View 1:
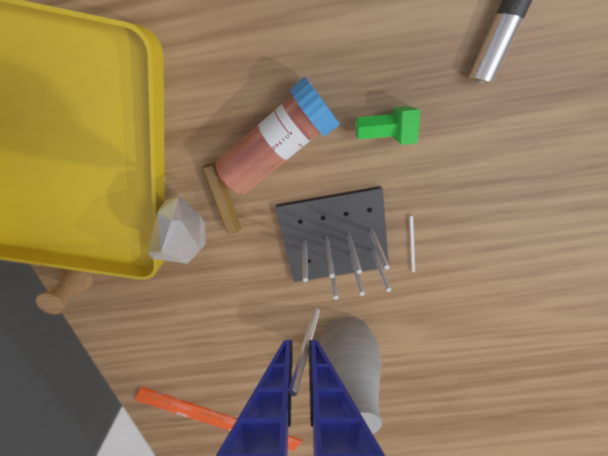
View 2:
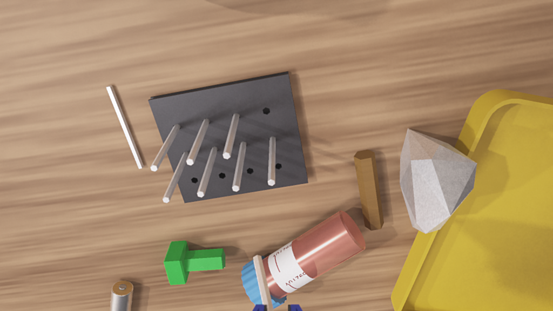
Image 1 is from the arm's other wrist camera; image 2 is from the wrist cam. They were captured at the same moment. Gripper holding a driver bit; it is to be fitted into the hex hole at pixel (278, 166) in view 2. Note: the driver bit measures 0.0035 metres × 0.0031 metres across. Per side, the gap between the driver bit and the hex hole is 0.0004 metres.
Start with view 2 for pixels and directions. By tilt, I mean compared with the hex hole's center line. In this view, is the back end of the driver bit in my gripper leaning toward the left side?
No
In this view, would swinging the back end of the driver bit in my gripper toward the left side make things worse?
No
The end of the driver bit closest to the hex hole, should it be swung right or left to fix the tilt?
It should be swung right.
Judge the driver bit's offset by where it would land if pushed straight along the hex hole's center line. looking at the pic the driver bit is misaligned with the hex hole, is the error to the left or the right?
to the left
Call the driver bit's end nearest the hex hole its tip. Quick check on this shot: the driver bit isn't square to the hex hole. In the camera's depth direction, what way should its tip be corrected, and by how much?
Away from the camera, 7.4°
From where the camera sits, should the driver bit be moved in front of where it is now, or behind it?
behind
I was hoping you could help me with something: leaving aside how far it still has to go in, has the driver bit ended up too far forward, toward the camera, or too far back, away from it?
forward
